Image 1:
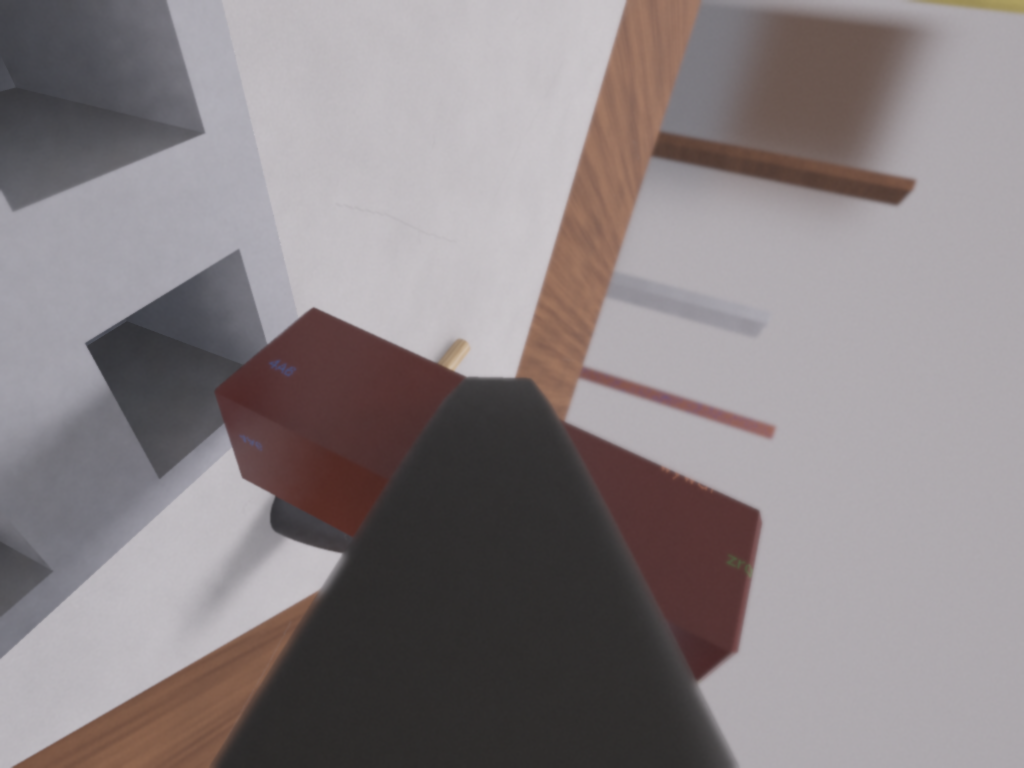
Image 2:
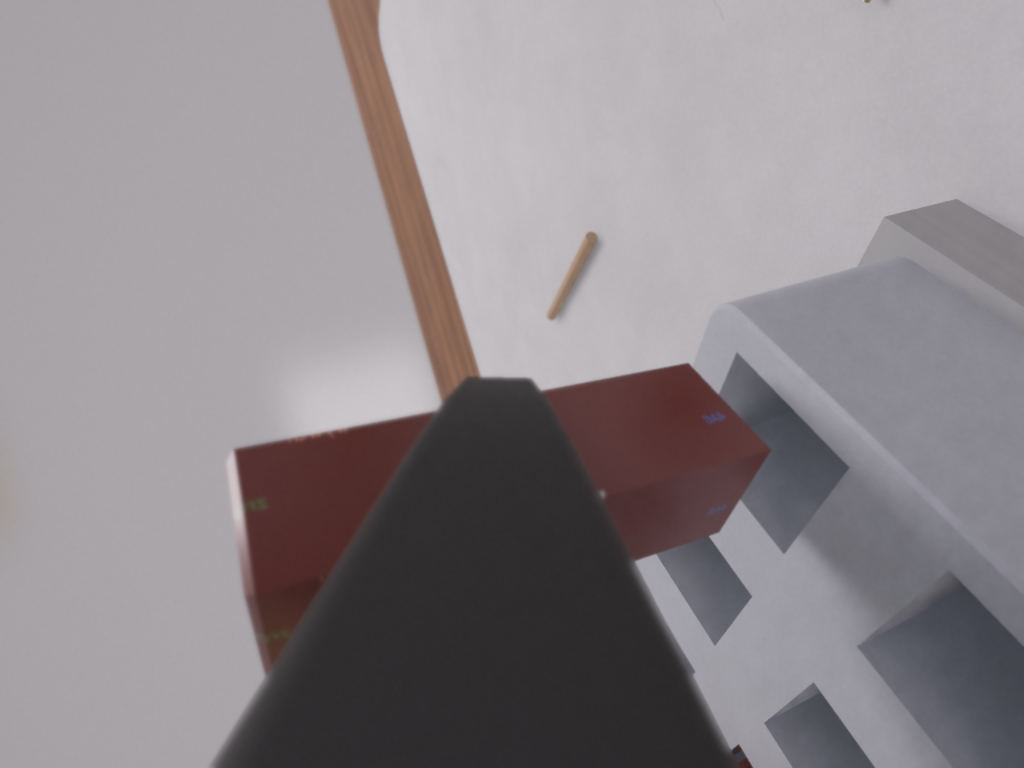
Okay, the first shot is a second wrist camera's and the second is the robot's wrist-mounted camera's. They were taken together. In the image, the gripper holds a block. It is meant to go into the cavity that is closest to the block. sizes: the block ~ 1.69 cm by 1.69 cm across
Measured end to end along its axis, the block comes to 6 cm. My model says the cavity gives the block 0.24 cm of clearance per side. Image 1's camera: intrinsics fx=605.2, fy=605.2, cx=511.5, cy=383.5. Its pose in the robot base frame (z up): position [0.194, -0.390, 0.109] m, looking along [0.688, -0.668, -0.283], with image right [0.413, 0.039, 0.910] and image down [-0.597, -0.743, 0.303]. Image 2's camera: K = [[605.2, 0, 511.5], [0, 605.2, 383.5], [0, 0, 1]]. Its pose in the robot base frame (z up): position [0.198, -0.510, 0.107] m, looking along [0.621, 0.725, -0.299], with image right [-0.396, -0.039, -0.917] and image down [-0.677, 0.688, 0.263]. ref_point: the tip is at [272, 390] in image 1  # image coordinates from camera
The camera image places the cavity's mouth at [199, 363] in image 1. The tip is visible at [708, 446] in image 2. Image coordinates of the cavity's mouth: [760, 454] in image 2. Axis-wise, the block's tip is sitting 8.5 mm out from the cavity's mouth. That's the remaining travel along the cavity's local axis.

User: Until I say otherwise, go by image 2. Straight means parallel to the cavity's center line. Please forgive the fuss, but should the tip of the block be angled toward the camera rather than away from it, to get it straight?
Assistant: Yes
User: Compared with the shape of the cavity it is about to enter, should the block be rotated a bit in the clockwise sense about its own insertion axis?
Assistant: Yes
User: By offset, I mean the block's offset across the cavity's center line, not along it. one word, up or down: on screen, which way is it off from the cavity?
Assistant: up
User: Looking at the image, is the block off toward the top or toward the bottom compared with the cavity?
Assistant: It's off toward the top of the image.
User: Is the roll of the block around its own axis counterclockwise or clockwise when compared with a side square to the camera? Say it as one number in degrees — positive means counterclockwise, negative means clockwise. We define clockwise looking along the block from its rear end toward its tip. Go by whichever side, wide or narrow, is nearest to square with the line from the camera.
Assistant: +34
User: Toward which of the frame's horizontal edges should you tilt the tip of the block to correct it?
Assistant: Toward the top edge
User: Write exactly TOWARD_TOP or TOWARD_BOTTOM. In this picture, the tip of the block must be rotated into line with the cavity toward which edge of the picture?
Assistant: TOWARD_TOP
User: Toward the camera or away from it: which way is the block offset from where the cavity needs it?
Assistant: Toward
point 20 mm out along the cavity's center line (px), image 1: [331, 414]
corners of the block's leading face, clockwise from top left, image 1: [215, 388], [304, 312], [315, 391], [240, 467]
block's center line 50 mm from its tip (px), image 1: [638, 571]
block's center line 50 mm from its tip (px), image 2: [343, 542]
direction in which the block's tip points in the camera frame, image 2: [0.90, -0.16, 0.40]
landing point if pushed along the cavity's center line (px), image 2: [756, 428]
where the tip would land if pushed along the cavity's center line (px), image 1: [220, 370]
